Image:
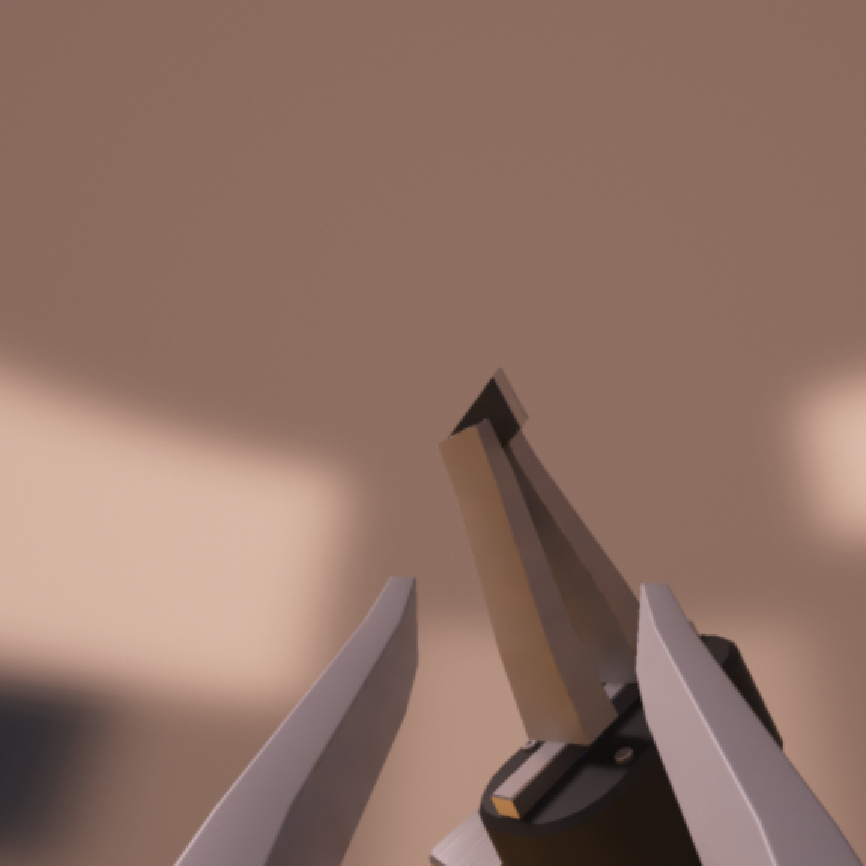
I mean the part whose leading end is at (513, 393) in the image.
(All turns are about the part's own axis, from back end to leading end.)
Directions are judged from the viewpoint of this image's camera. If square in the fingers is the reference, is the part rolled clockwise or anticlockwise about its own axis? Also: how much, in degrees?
Clockwise, 9.6 degrees

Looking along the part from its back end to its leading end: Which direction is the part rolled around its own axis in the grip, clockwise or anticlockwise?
Anticlockwise

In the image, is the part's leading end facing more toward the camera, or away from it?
Toward
